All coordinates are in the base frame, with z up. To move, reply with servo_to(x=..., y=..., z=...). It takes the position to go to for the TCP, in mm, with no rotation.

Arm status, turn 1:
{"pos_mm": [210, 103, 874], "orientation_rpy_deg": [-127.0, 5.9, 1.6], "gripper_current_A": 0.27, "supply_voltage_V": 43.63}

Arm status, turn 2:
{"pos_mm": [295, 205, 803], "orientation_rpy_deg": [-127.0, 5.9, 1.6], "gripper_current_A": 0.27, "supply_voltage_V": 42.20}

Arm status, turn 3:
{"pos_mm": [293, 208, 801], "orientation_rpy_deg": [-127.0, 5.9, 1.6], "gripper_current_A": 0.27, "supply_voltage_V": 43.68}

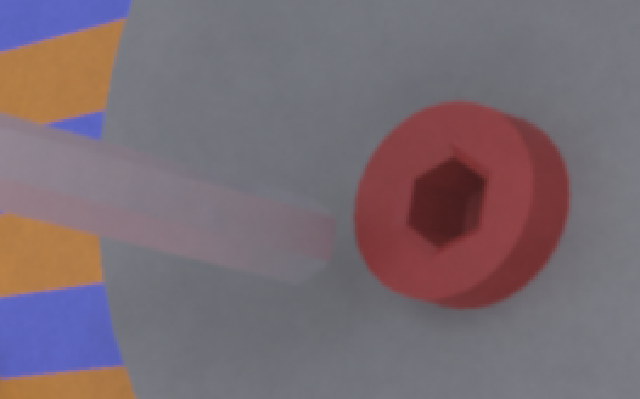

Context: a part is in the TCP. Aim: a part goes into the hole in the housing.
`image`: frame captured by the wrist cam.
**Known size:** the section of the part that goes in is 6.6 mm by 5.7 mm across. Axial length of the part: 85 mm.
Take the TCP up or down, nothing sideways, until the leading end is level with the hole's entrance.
servo_to(x=293, y=208, z=798)
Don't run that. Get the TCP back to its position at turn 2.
servo_to(x=295, y=205, z=803)
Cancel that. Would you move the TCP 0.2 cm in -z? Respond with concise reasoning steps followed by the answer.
Now at [293, 208, 801]
Move by [0, 0, -2]
x: 293 + 0 = 293
y: 208 + 0 = 208
z: 801 - 2 = 799
So: servo_to(x=293, y=208, z=799)
